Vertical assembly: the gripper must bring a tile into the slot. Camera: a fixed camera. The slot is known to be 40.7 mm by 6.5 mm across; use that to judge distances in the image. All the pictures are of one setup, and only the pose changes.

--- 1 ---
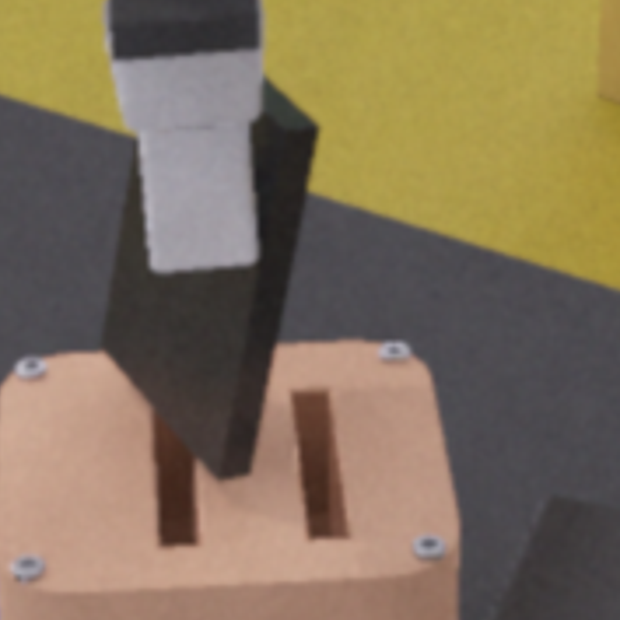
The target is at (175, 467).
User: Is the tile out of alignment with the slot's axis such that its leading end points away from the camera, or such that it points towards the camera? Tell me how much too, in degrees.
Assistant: 2° towards

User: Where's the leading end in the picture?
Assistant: (173, 411)

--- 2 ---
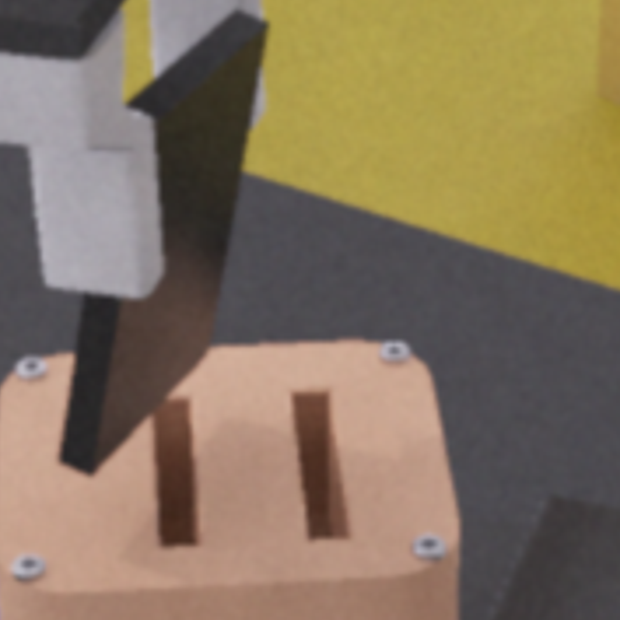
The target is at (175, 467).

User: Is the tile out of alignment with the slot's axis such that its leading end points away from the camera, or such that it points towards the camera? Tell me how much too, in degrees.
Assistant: 2° away

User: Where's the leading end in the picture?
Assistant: (134, 408)

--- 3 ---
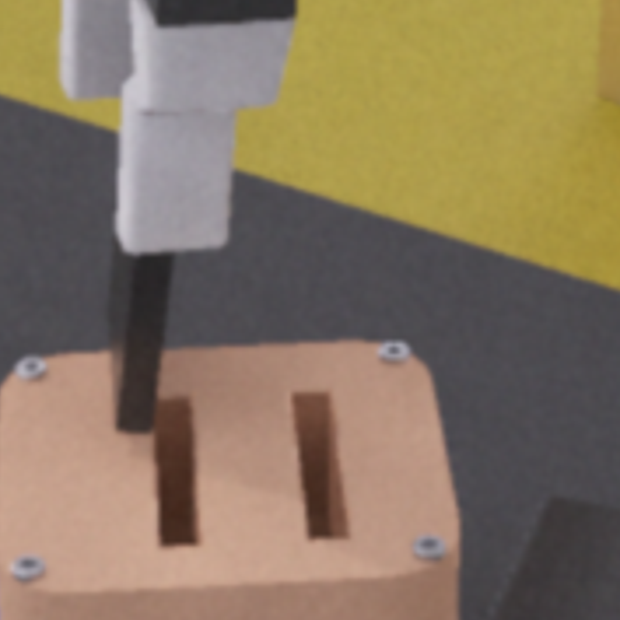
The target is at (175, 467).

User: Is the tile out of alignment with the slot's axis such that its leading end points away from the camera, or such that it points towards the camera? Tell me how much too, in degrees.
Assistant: 3° towards

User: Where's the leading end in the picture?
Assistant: (128, 369)

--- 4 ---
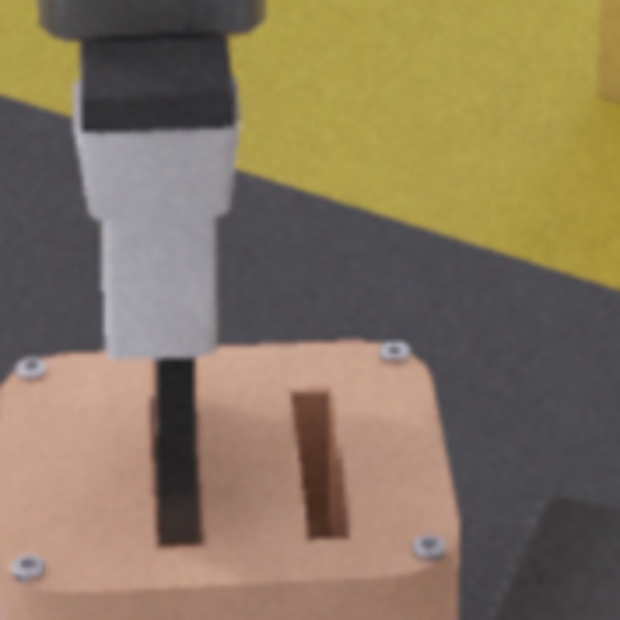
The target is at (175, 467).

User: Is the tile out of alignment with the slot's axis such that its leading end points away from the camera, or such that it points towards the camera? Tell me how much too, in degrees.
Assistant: 0°

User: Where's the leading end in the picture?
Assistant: (175, 465)
